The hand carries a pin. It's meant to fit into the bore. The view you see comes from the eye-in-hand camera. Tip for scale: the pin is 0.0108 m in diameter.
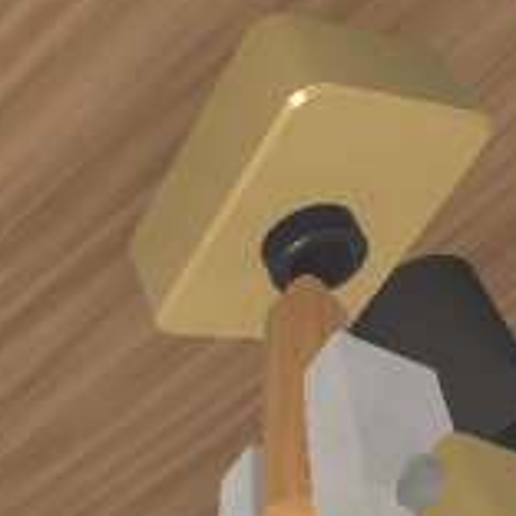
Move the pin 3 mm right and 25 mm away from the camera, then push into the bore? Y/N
No. Tilt the pin's rear end 17.0 deg right and 12.9 deg away from the camera, pivoting on its tip. Then make that move, and guide it straight in.
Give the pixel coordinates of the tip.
(306, 284)
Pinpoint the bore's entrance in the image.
(321, 265)
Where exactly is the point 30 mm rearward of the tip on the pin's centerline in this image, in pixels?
(308, 468)
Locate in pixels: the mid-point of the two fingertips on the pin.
(324, 430)
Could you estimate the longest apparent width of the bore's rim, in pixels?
70 px
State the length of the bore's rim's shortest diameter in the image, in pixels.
40 px
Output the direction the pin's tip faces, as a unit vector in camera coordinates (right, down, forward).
[0.03, -0.53, 0.85]
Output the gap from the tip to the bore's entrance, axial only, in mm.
19 mm
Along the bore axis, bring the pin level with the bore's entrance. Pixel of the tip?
(260, 186)
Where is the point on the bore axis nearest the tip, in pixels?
(366, 356)
